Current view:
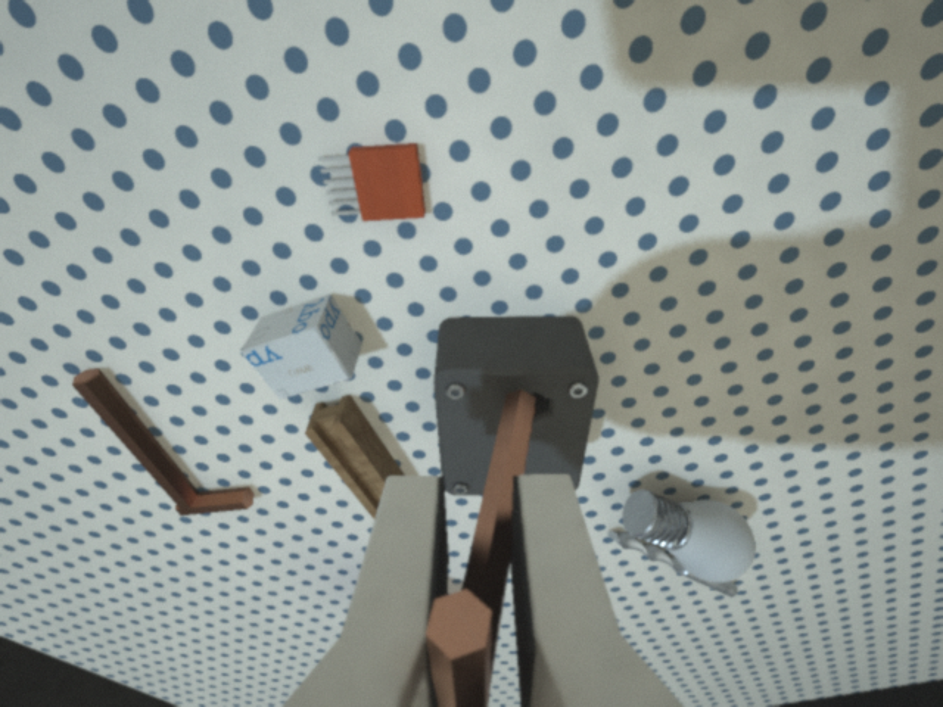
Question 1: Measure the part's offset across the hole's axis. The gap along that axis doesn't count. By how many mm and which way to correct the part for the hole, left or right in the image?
3 mm right
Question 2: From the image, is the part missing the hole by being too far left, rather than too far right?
Yes
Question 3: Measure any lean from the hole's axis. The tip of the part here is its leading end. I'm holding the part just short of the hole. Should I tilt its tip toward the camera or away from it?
Toward the camera.
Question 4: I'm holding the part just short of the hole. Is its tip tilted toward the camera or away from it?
Away from the camera.
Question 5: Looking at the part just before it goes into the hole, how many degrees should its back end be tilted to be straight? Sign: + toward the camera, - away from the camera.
-2°
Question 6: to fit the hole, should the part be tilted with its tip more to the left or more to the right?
left
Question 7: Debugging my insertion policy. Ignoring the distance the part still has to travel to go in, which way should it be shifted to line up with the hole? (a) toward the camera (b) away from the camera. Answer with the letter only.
b
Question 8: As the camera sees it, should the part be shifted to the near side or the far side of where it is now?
the far side
